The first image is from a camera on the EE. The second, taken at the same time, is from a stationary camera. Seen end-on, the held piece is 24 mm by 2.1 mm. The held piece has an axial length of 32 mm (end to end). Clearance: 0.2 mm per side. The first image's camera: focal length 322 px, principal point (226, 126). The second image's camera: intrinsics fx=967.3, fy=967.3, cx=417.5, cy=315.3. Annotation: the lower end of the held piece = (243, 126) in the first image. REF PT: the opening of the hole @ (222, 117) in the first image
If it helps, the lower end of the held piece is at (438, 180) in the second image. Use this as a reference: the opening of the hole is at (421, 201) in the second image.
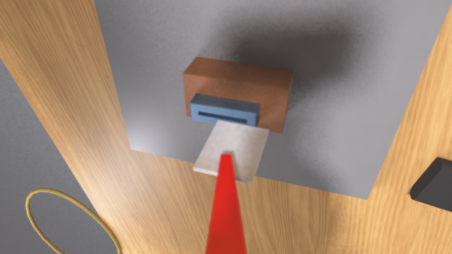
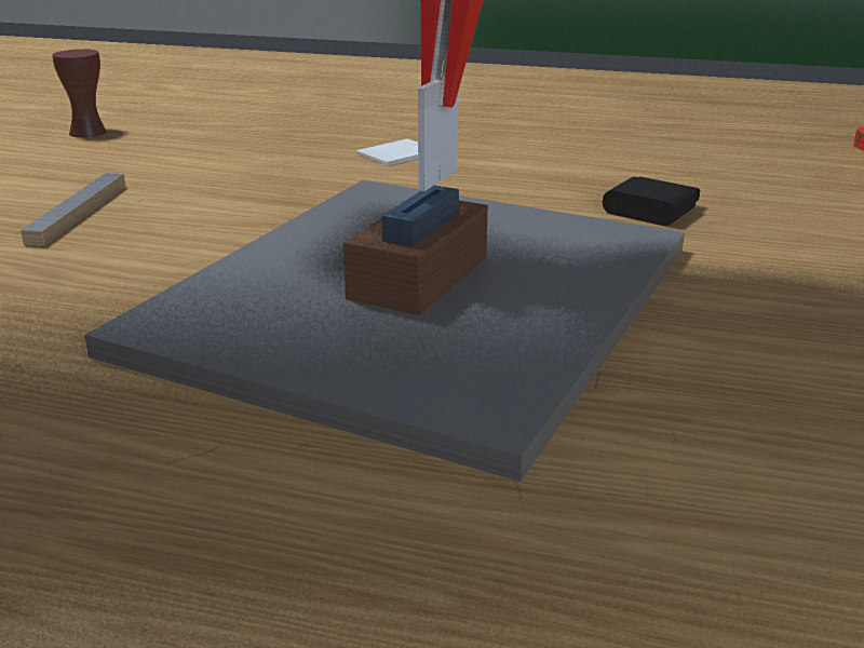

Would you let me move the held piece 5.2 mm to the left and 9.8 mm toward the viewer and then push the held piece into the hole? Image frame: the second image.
Yes. It's already straight, so go ahead.
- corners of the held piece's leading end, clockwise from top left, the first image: (218, 119), (268, 129), (268, 132), (218, 123)
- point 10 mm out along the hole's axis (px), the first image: (215, 130)
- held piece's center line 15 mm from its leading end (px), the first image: (234, 147)
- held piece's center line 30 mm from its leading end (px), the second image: (438, 86)
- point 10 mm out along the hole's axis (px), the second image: (422, 170)
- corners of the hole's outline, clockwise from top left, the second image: (400, 212), (435, 189), (442, 190), (407, 213)
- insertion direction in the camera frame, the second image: [0.00, 0.90, 0.44]
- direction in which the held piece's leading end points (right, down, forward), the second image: [0.01, 0.90, 0.45]
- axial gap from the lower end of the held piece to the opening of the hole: 3.5 mm
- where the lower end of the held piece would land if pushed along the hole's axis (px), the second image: (438, 190)
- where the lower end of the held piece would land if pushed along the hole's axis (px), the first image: (244, 121)
